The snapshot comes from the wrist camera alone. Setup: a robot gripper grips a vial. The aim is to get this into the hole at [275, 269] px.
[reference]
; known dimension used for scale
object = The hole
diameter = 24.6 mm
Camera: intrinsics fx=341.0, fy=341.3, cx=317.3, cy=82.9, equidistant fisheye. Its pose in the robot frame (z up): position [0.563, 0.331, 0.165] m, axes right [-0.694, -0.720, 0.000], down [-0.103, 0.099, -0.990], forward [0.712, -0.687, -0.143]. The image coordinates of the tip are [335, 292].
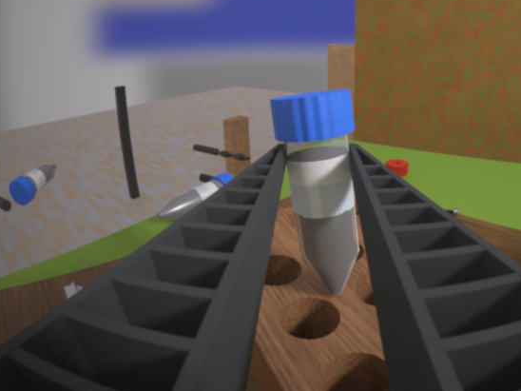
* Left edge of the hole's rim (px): [250, 268]
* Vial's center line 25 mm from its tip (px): [329, 244]
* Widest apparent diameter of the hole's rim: 51 px
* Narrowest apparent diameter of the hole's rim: 31 px
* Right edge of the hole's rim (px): [301, 269]
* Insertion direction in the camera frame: [0.00, 0.99, 0.14]
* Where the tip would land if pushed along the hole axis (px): [335, 295]
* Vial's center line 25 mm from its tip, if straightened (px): [337, 247]
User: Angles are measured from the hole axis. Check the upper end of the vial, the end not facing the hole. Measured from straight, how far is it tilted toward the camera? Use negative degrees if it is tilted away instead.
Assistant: -7°
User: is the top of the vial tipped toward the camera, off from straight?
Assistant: no
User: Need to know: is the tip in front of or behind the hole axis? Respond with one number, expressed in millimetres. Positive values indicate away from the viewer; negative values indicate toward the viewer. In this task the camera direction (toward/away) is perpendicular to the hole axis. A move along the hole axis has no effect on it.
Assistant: -19
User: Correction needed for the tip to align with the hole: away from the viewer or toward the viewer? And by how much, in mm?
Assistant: 19 mm away
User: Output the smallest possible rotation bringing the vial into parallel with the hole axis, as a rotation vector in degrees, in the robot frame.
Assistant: [0, -10, 0]
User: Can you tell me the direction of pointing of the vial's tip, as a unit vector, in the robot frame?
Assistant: [-0.17, 0.00, -0.99]
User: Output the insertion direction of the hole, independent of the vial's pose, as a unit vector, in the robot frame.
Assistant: [0.00, 0.00, -1.00]
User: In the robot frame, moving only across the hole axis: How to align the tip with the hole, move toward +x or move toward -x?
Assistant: +x
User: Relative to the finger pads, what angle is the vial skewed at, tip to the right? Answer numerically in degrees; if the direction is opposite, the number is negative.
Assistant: +7
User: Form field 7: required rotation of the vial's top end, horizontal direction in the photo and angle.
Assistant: Right, 7°
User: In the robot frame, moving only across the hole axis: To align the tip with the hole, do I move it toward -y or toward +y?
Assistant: +y
